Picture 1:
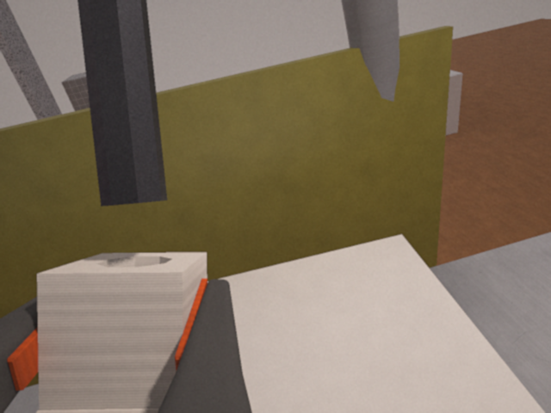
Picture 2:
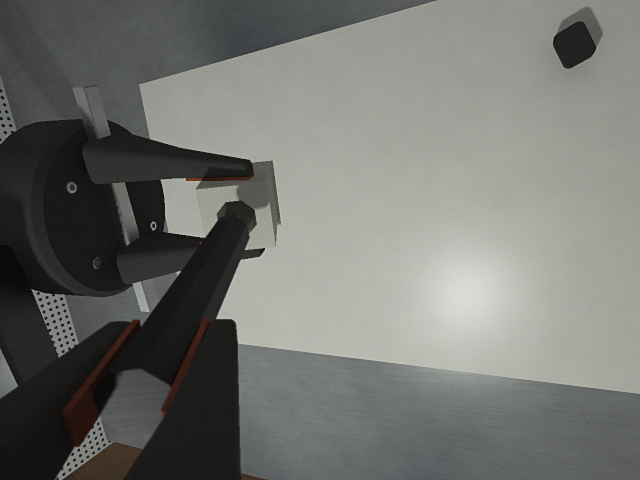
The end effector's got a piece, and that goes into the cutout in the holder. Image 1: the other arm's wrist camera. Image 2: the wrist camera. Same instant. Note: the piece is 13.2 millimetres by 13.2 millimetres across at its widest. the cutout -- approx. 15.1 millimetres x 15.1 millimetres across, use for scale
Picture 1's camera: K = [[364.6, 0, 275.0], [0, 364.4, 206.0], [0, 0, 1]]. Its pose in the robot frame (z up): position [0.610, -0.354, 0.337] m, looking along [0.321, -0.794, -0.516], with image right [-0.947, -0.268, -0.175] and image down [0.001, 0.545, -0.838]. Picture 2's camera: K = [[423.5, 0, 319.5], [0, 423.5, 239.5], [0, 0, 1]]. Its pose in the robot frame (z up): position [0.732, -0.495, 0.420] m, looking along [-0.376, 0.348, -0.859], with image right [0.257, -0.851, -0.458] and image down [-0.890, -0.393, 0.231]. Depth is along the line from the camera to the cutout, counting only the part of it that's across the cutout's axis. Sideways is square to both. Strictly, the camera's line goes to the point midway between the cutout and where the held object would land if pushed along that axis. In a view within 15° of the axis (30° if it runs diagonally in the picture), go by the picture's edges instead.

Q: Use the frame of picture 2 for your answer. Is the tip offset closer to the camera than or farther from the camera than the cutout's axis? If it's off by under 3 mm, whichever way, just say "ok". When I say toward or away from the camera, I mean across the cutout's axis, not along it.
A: ok
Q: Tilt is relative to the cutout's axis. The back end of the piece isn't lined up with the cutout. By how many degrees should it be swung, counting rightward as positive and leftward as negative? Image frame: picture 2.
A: +4°
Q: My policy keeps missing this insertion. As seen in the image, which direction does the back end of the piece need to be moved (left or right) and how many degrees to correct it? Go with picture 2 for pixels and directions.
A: Right, 4 degrees
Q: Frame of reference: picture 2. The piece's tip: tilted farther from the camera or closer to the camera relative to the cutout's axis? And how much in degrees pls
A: farther, 3°
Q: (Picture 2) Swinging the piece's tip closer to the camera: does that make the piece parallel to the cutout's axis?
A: yes
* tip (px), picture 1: [135, 203]
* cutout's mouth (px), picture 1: [136, 261]
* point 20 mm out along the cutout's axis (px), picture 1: [135, 174]
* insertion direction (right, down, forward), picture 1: [0.01, 1.00, 0.01]
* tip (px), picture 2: [230, 233]
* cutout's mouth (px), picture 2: [236, 219]
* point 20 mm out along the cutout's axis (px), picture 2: [230, 239]
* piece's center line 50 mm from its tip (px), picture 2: [196, 294]
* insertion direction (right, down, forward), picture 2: [-0.07, -0.40, 0.91]
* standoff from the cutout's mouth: 13 mm
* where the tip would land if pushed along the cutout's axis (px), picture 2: [235, 220]
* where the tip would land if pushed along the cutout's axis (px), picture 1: [136, 261]
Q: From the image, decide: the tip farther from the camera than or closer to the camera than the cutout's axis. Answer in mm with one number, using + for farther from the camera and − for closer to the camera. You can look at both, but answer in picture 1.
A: -1
